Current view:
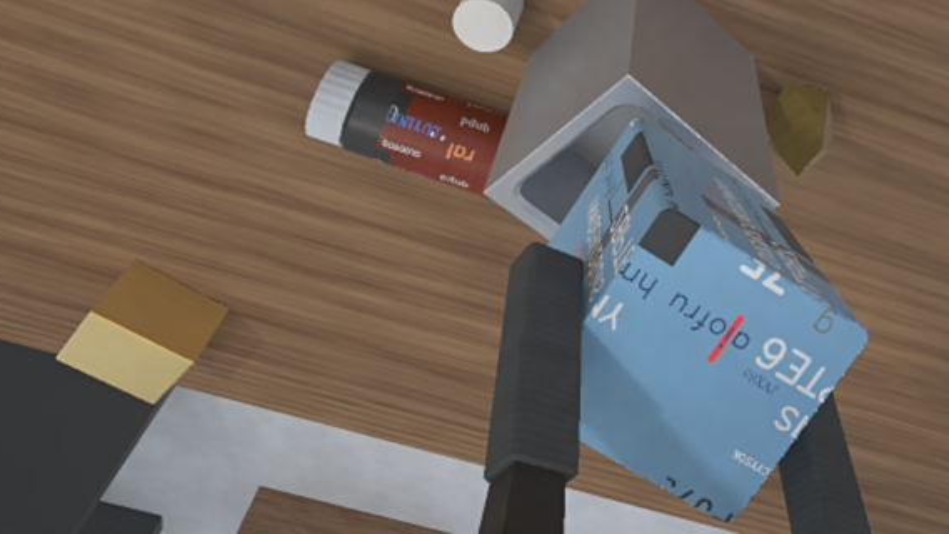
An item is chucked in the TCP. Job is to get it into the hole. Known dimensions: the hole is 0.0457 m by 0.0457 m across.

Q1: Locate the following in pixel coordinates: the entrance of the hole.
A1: [629, 199]
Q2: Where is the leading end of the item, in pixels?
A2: [657, 223]
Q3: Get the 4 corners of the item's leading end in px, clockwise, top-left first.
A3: [636, 116], [767, 200], [678, 326], [547, 247]
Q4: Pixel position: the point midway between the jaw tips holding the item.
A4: [677, 312]
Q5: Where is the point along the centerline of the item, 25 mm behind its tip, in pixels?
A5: [671, 271]
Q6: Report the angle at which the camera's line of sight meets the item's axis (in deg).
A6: 23°
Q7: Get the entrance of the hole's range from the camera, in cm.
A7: 18.9 cm
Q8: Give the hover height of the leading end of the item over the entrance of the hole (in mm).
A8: 18 mm
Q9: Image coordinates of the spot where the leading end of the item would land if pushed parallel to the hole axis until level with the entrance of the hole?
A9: [659, 173]
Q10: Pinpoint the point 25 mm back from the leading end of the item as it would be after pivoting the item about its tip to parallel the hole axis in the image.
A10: [655, 312]
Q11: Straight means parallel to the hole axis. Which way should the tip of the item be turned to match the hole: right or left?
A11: Right
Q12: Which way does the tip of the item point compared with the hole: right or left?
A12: Left
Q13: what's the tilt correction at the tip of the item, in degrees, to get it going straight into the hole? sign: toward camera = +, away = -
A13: +24°
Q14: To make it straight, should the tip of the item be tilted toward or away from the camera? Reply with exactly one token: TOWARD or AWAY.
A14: TOWARD
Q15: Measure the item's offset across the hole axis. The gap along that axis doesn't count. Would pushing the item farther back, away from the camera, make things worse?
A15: No
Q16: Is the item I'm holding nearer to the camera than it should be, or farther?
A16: It's nearer than it should be.
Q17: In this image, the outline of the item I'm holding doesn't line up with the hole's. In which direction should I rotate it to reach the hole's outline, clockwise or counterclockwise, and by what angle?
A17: Clockwise, 11°.
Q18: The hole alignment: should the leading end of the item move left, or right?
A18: left
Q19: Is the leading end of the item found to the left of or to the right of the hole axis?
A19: right
